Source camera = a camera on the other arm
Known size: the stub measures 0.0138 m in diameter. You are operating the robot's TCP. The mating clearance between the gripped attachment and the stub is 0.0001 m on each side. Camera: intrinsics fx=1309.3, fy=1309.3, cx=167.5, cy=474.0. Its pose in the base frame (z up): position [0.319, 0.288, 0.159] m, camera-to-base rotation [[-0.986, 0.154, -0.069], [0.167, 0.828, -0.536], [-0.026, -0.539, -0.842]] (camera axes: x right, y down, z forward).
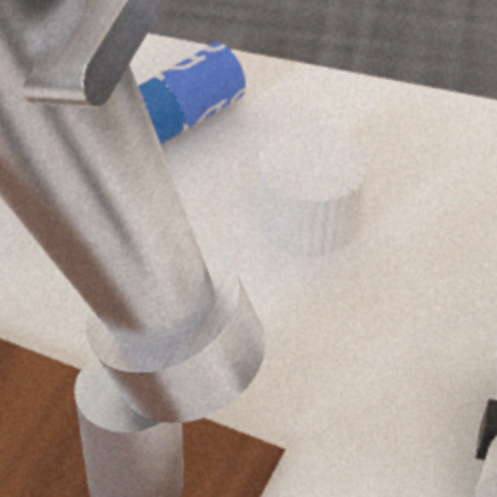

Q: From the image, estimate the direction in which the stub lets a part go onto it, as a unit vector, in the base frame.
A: [0.00, 0.00, -1.00]

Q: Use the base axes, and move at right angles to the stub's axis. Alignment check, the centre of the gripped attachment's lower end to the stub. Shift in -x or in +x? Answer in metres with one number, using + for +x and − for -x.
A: 0.0083

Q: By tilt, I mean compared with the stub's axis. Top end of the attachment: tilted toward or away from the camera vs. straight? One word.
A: away

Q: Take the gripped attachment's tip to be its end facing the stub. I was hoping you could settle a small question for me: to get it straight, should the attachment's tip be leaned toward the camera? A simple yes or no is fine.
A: No

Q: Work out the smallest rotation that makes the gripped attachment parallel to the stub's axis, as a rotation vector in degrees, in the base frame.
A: [-5, -19, 0]

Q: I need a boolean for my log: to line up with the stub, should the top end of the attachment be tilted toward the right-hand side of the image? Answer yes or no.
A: yes

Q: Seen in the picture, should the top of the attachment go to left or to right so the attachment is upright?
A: right

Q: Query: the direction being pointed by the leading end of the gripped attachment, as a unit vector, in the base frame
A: [-0.32, 0.08, -0.94]

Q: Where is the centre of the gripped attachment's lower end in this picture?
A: (192, 359)

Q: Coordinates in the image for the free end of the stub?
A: (127, 388)

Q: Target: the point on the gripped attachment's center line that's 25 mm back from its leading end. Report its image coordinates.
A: (114, 225)

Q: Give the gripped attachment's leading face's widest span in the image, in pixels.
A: 156

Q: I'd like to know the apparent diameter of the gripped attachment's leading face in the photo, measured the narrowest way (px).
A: 113

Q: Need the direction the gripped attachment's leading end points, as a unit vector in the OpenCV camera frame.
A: [0.36, 0.53, 0.77]

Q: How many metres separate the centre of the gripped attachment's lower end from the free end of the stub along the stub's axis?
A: 0.0055 m

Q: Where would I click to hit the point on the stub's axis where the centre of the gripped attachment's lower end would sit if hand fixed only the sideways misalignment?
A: (125, 362)

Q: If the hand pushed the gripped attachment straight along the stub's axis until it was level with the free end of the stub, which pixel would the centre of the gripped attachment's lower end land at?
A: (192, 385)

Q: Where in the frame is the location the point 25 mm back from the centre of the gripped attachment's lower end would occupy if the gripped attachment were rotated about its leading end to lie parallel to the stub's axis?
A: (189, 219)
